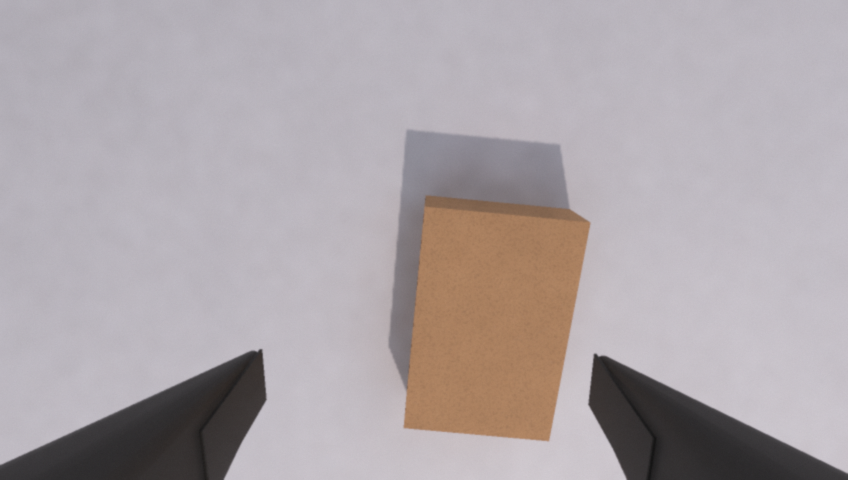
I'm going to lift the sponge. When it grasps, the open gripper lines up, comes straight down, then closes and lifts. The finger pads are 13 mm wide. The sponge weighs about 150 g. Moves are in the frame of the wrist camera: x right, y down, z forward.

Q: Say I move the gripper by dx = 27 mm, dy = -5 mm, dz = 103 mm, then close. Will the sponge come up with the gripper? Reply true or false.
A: true

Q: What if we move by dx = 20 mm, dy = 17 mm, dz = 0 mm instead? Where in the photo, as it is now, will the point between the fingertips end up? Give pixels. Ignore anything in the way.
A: [514, 450]

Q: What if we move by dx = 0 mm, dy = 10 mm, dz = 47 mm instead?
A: [426, 364]

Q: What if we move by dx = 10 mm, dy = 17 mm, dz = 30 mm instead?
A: [459, 402]

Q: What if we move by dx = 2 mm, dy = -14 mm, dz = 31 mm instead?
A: [433, 298]
